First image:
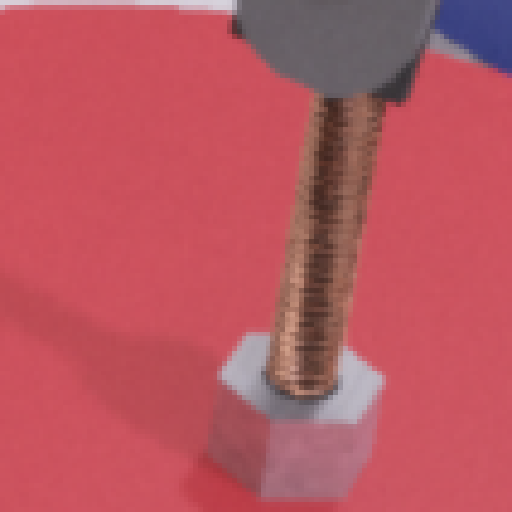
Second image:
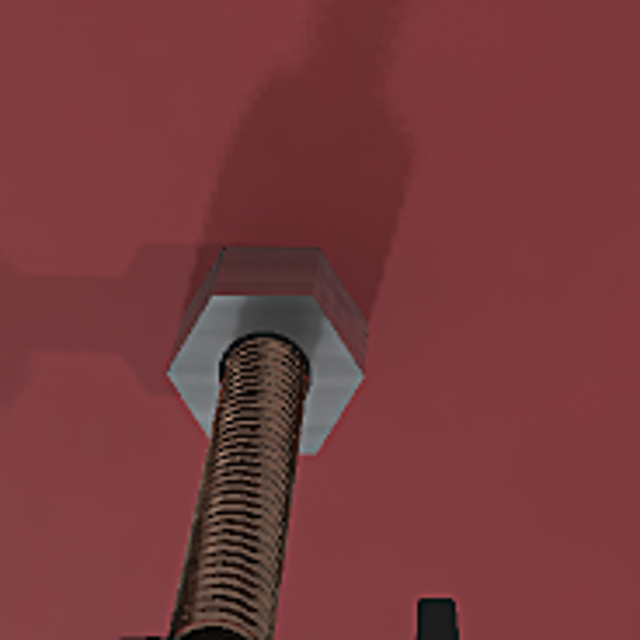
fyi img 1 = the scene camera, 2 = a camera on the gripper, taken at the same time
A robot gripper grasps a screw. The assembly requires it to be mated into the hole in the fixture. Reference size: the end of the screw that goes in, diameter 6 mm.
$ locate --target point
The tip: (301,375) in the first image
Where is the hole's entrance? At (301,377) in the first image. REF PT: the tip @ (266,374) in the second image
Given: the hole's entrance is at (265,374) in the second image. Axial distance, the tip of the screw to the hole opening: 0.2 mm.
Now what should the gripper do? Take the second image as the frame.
It's lined up and straight, so guide it straight in.
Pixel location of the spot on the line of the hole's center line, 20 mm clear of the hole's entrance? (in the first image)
(336,173)
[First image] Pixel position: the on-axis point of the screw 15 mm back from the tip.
(327,223)
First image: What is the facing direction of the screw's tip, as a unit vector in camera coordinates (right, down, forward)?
[-0.04, 0.83, 0.55]
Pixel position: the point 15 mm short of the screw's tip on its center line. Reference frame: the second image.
(246,487)
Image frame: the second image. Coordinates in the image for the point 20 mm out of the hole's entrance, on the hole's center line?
(238,529)
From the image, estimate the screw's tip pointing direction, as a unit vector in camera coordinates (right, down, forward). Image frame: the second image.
[0.08, -0.23, 0.97]
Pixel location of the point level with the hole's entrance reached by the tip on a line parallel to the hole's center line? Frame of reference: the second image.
(266,373)
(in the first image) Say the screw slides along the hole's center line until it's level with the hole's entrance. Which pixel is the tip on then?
(300,376)
